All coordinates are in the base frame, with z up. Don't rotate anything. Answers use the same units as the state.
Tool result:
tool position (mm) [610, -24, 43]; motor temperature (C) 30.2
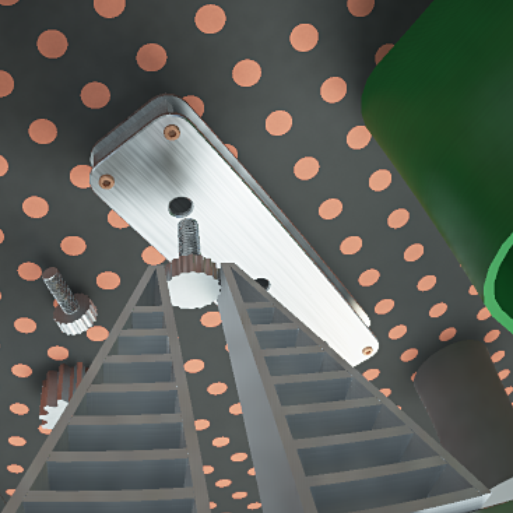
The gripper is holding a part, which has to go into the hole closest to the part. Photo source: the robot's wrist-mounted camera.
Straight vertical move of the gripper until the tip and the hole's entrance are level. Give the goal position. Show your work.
Now at [610, -24, 43]
Move by [0, 0, -10]
x: 610 + 0 = 610
y: -24 + 0 = -24
z: 43 - 10 = 33
Answer: [610, -24, 33]
